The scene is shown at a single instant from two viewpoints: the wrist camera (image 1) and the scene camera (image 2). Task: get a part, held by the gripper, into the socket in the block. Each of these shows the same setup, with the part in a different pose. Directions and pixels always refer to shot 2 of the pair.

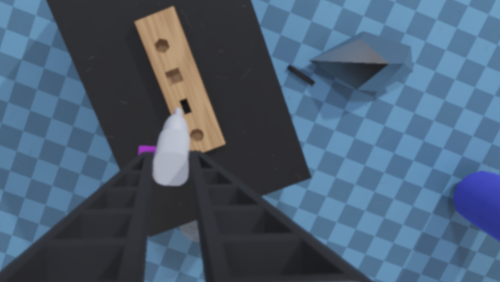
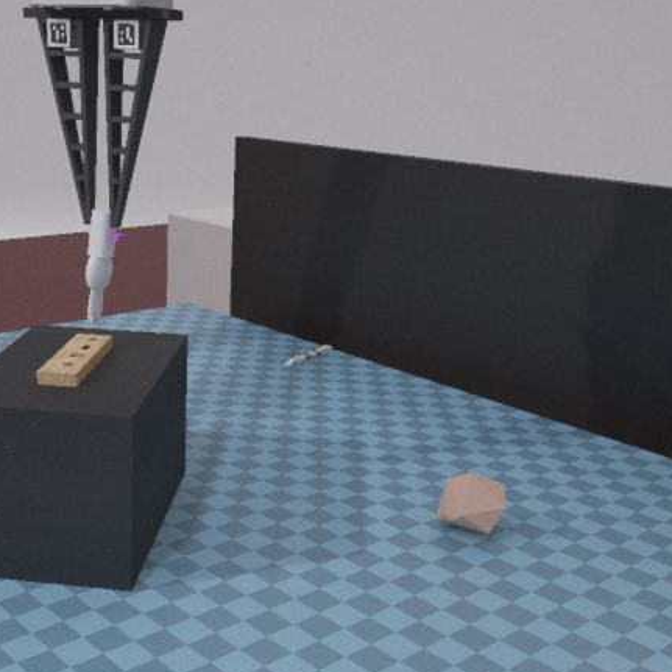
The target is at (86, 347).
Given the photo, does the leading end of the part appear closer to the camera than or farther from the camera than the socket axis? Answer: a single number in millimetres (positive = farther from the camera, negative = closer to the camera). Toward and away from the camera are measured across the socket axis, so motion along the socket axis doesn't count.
-2

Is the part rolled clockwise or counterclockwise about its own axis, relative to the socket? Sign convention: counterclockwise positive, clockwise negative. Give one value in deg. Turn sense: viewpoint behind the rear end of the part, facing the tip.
-24

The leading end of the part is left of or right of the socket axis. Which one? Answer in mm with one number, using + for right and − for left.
5

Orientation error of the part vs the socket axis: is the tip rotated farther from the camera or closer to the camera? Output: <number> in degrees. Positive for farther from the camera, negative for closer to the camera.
-2

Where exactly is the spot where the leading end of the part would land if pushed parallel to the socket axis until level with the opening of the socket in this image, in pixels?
(94, 347)

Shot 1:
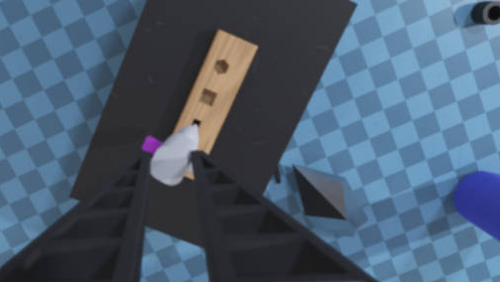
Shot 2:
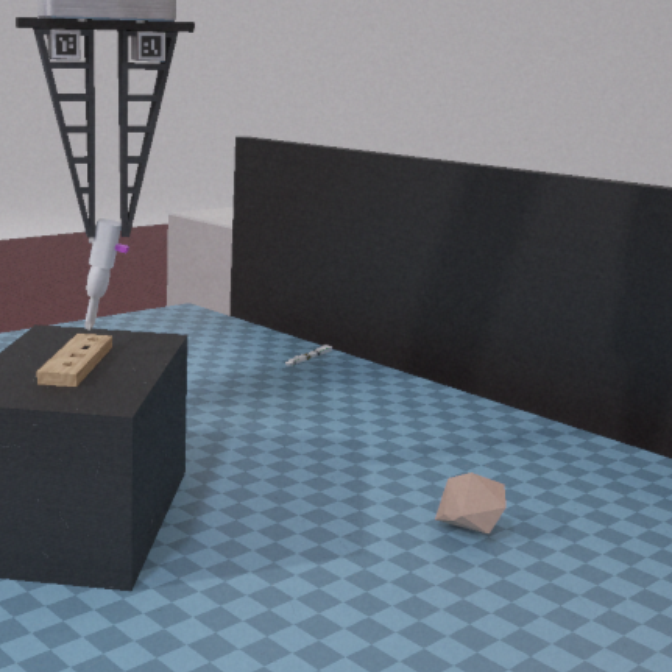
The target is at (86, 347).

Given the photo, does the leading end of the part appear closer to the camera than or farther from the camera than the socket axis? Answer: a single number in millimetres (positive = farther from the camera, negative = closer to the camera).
0

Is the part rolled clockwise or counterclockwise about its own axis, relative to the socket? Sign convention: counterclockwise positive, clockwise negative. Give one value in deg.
-2

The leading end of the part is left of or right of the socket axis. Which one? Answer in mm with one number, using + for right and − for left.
2

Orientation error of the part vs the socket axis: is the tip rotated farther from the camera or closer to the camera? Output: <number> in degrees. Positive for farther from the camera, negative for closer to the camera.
4

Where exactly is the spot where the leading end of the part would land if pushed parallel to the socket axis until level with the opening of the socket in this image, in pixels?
(89, 347)

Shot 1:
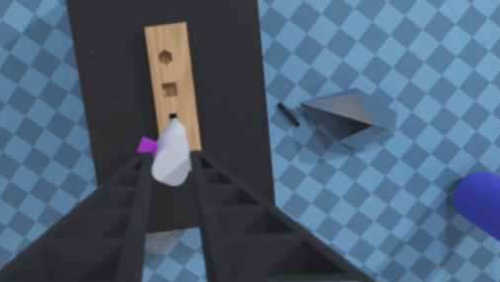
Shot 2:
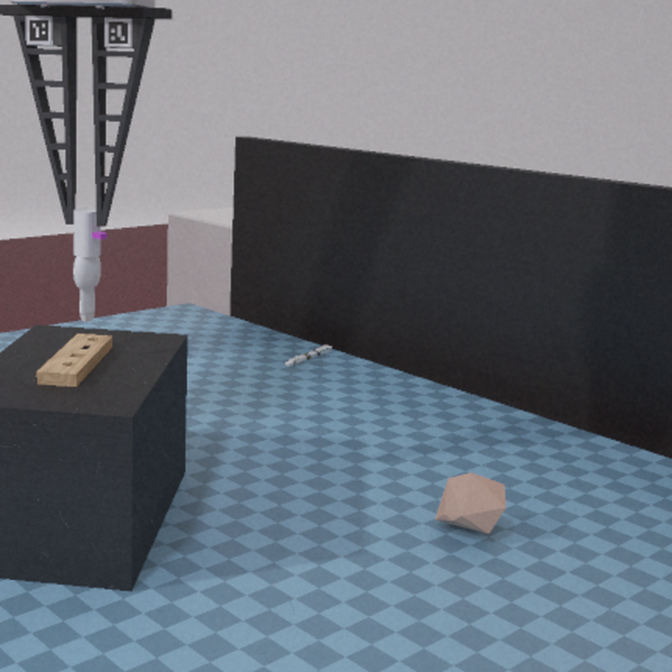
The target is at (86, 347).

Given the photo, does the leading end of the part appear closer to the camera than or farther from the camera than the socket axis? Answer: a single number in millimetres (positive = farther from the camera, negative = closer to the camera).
-1

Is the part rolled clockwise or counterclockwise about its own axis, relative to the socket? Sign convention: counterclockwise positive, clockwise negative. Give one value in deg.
-30

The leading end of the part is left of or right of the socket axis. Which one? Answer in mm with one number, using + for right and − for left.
1

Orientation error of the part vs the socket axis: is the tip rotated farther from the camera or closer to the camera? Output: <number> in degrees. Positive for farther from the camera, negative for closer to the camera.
0

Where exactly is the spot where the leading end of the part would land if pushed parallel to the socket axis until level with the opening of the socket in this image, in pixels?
(87, 347)

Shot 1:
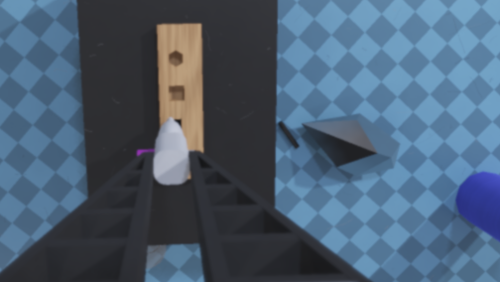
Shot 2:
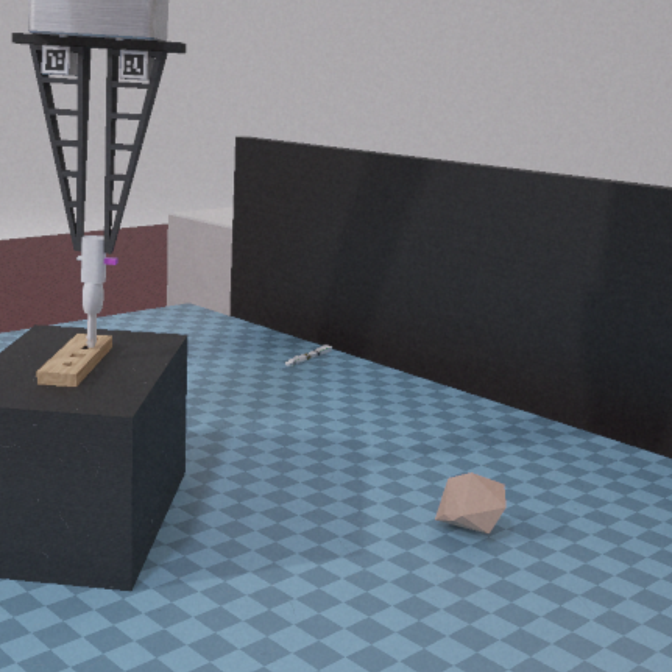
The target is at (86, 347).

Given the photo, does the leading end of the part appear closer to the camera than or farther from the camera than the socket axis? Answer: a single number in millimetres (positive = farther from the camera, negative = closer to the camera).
-2

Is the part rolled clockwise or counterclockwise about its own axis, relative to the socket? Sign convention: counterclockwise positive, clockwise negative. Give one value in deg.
0

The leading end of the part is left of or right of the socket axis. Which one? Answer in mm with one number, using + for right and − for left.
4

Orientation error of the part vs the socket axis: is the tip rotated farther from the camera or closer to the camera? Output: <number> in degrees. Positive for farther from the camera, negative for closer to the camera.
-1

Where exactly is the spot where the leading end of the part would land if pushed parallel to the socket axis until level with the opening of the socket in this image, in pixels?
(91, 348)

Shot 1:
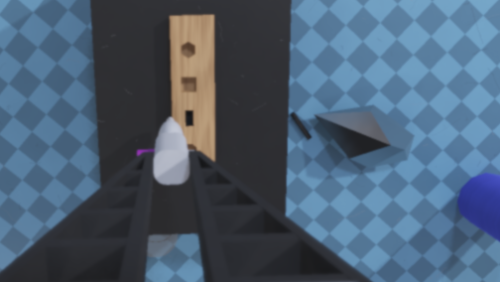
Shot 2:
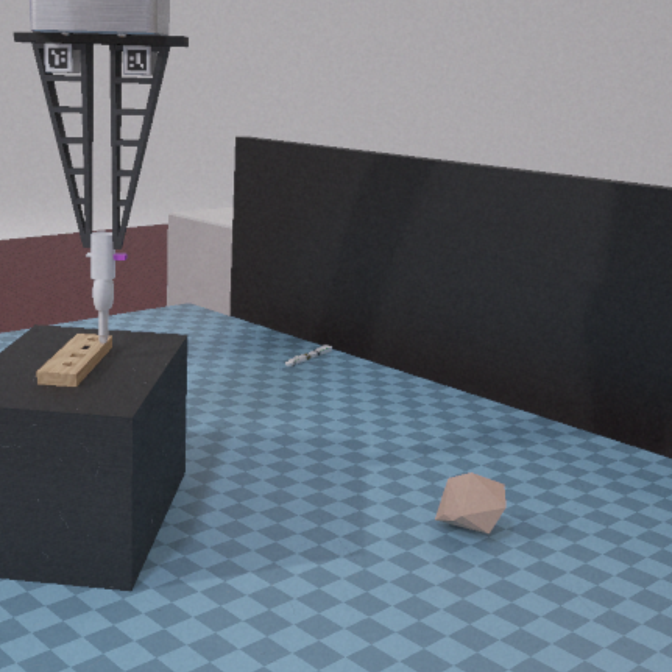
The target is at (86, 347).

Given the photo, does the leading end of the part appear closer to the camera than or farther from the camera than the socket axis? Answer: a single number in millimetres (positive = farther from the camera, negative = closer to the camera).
1

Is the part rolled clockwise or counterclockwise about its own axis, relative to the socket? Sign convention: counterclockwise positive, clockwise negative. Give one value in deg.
0

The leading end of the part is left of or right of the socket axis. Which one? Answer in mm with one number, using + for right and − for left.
12

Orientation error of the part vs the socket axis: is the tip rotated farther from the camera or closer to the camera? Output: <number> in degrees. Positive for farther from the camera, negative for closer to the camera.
0

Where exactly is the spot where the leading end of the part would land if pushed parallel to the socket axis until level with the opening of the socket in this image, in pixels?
(103, 346)
